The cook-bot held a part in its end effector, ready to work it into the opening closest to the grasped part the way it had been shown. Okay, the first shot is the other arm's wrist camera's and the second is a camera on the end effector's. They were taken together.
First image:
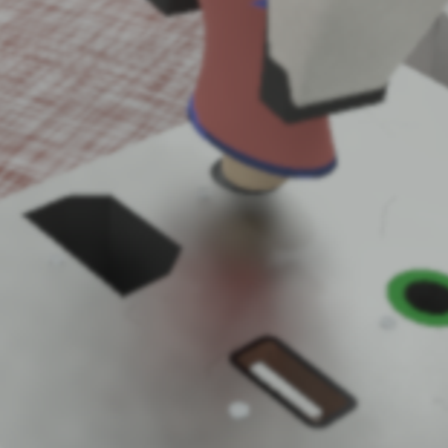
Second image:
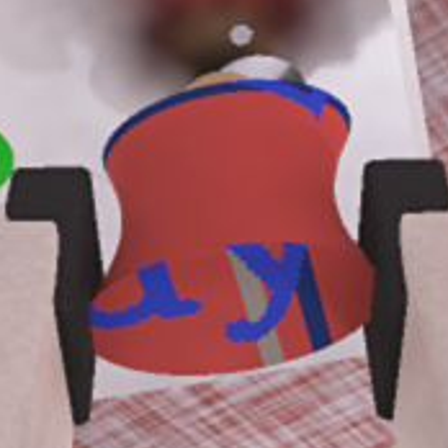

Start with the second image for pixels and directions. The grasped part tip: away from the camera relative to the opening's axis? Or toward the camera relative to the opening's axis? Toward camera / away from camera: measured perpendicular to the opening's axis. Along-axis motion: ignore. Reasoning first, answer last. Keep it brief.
The second image: tip at [224, 109], opening at [258, 97]
The first image: tip at [258, 169], opening at [247, 173]
Let g be the gap along the axis, d the offset away from the second image's camera, and s the offset to the right in the second image
s ≈ -3.5 mm
In the second image it looks 1.0 mm out along the axis: 0.59 g + 0.81 d + 0.02 s = 1.0
In the first image it looks 1.3 mm across the axis (right is positive): 0.81 d - 0.58 s = 1.3
Solving: g = 3.1 mm, d = -0.9 mm
So: toward
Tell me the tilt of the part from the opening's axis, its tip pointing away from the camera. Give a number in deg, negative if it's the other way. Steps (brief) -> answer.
Tip at [224, 109]
20 mm back along its center line: [228, 244]
If it were straight, that would be at [227, 251]
The difference has a component of 7.3 px toward the camera
At about 8.57 px/mm, that's 7.3 / 8.57 = 0.9 mm
Its rear end leans asin(0.9 / 20) = 3° that way, so its tip points away from the camera
So: 3
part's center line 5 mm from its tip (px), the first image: [260, 137]
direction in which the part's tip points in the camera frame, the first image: [0.00, 0.74, 0.68]
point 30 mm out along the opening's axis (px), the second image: [273, 320]
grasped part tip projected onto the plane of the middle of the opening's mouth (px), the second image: [223, 91]
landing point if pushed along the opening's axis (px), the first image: [255, 188]
